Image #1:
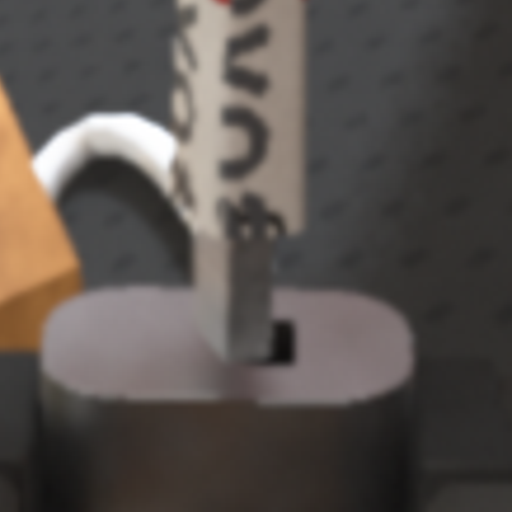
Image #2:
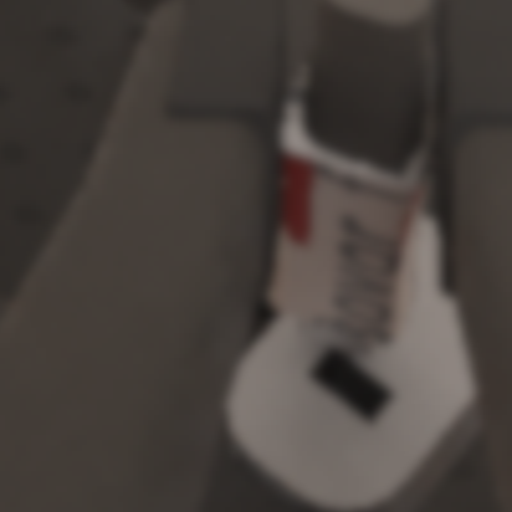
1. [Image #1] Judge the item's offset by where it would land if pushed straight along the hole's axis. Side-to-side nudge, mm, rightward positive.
2.8 mm

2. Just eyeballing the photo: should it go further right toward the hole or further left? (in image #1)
It should go further right.

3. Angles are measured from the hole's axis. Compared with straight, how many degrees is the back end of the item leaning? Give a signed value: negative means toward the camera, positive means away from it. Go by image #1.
+2°

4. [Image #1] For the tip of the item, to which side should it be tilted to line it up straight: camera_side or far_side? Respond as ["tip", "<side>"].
["tip", "far_side"]

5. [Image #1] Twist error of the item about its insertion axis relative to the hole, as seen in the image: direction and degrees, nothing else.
counterclockwise 20°

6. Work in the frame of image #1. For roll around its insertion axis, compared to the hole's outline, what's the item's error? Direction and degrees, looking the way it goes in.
Counterclockwise 20°

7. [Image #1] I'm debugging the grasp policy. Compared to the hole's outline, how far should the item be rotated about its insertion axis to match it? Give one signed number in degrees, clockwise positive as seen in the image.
20°

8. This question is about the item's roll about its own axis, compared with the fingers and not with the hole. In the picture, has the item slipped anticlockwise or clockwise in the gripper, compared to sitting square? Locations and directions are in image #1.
clockwise

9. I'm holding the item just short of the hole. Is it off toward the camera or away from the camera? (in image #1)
It's off toward the camera.

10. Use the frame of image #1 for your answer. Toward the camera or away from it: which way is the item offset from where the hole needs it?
Toward
